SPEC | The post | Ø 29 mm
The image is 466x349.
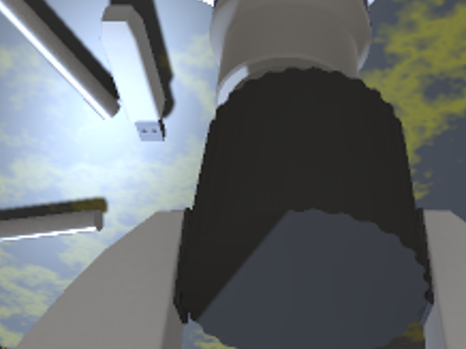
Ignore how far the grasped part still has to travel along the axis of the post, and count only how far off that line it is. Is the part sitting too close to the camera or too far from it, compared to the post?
Too close

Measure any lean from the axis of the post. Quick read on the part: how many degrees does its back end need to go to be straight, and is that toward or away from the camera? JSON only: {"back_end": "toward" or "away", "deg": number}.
{"back_end": "away", "deg": 8}

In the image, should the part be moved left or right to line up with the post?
Left

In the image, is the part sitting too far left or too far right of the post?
Right
